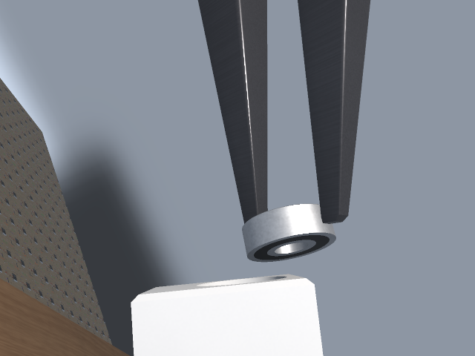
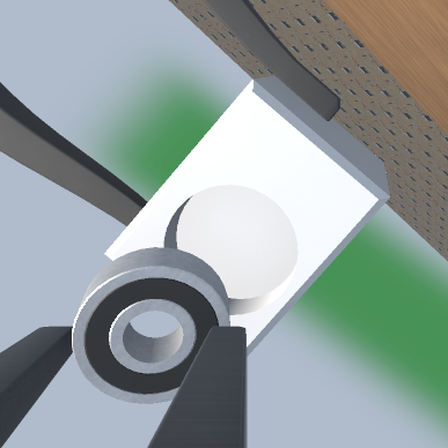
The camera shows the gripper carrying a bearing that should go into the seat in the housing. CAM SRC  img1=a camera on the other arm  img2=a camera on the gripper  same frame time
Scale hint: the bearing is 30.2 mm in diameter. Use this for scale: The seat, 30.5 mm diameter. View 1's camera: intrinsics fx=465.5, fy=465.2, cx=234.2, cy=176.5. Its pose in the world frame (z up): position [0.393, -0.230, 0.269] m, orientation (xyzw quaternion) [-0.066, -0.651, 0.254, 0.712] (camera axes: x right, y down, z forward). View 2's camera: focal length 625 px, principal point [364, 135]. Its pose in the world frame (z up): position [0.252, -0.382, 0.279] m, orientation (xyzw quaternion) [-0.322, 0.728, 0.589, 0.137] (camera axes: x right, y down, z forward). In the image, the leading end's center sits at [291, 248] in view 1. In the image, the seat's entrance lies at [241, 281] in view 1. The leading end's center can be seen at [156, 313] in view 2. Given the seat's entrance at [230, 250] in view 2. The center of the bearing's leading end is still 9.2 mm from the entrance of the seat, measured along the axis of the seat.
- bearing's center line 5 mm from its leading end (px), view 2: [155, 325]
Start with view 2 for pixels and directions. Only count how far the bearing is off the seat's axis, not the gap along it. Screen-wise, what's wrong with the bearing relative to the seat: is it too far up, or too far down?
It's too far down on the screen.
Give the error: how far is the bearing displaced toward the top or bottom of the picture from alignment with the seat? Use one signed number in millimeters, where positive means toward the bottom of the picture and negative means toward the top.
+11.0 mm
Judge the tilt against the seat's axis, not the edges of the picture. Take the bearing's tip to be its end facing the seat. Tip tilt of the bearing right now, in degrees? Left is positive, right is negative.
+14°
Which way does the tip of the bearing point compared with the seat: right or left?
Left
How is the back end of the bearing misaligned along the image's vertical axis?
Tilted down
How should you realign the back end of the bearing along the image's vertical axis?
Tilt it up
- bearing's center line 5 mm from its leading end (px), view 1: [288, 234]
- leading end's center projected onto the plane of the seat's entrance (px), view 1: [294, 276]
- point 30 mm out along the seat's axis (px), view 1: [233, 192]
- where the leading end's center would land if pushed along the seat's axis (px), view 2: [170, 297]
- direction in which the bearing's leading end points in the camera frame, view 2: [-0.24, -0.22, 0.95]
